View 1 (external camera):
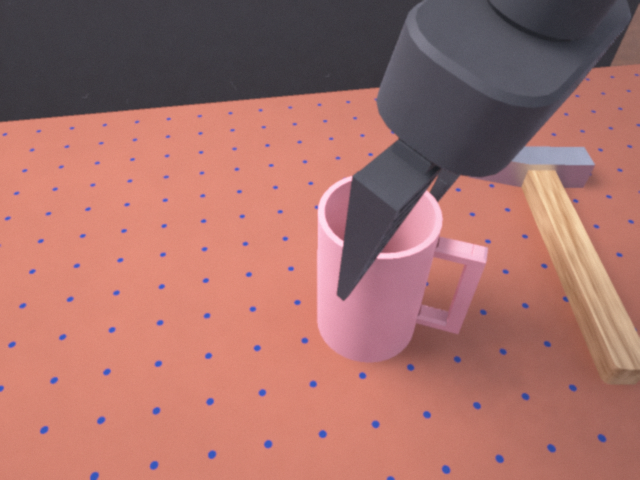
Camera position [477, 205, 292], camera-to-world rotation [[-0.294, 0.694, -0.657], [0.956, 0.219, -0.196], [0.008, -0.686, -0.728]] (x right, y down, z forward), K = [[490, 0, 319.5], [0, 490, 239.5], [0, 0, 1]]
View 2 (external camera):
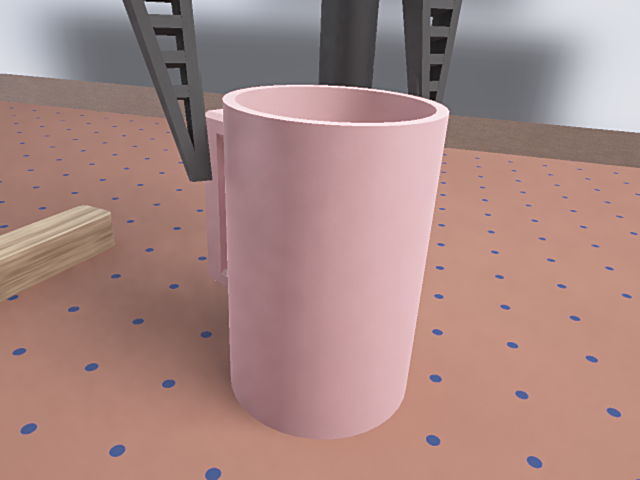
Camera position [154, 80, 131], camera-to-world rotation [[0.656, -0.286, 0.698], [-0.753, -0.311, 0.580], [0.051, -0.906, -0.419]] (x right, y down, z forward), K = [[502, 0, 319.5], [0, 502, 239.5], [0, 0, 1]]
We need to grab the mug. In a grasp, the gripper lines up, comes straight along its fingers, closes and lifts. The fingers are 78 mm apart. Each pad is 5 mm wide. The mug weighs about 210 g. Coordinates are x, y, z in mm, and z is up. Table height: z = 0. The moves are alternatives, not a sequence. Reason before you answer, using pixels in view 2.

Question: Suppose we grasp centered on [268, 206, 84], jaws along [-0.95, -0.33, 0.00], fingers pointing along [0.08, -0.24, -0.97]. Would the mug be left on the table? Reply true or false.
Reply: Open fingertips: [186, 185] and [300, 132]
Their height above the table: 84 mm
Way in: clear.
The fingers overlap it by 21 mm from their tips.
Width at the pads: 44 mm
Once gripped, the pads press on it head-on.
Weight: about 210 g
Center of mass: [311, 261]
The pads can hold that.
Answer: false

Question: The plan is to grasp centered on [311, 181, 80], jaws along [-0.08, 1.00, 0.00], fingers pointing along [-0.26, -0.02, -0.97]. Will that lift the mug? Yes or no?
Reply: Open fingertips: [302, 140] and [484, 183]
Their height above the table: 80 mm
Way in: clear.
The fingers overlap it by 14 mm from their tips.
They only catch its edge, so the first finger pushes it aside.
Answer: No

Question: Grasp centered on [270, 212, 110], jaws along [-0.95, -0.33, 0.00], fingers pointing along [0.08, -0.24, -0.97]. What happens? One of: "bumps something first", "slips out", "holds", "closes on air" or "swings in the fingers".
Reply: Open fingertips: [172, 85] and [295, 64]
Their height above the table: 110 mm
Way in: clear.
Between the pads: nothing. They close 5 mm short of it.
Answer: closes on air

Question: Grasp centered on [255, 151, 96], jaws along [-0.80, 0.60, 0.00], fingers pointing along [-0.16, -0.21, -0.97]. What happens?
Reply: Open fingertips: [205, 163] and [505, 160]
Their height above the table: 96 mm
Way in: clear.
The fingers overlap it by 9 mm from their tips.
They only catch its edge, so the first finger pushes it aside.
Answer: A finger catches its edge, and pushes it aside.

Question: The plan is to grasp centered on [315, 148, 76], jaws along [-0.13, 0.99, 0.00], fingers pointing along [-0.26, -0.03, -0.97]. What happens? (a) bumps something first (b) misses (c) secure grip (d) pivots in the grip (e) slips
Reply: Open fingertips: [370, 167] and [592, 217]
Their height above the table: 76 mm
Way in: a finger hits the mug at [375, 130].
Answer: a
